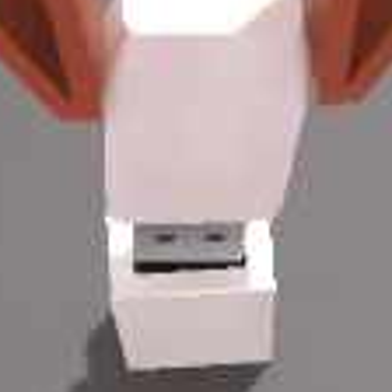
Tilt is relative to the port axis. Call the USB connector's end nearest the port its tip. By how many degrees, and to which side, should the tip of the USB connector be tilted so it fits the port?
6° to the right
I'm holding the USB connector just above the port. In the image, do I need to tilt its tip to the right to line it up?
Yes
